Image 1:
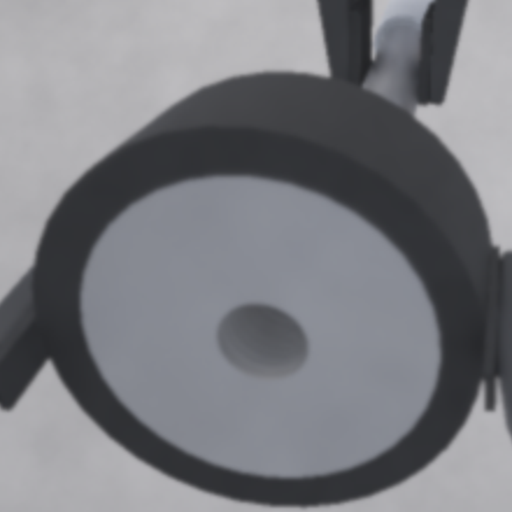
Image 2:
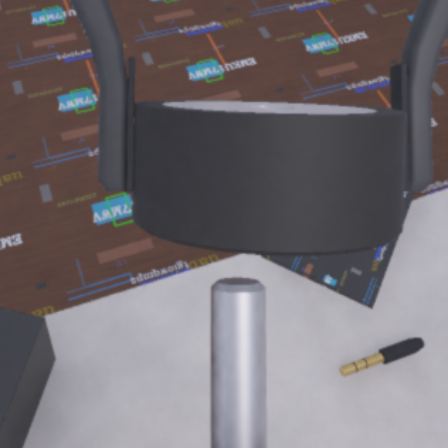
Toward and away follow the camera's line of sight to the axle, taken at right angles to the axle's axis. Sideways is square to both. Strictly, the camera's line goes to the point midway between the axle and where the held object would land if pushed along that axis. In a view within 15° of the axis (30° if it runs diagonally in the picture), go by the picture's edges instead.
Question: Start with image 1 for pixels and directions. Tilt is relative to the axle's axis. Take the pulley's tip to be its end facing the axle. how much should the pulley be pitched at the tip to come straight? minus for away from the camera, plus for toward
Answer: +6°
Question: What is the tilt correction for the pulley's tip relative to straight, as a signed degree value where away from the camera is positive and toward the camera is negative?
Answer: -6°
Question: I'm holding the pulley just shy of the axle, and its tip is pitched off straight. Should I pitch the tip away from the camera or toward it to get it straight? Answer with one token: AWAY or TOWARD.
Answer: TOWARD
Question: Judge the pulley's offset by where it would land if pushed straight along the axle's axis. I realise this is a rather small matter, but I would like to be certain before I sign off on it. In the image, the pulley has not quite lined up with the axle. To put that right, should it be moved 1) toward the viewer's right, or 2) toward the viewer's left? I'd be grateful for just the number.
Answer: 1
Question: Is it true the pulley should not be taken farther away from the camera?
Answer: Yes
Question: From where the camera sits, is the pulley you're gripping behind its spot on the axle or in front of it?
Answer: Behind
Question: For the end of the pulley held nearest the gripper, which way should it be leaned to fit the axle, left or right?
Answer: right
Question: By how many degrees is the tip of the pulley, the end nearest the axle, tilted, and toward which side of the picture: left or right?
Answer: 4° to the right
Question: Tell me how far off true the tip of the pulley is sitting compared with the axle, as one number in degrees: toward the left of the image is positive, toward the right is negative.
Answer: -4°
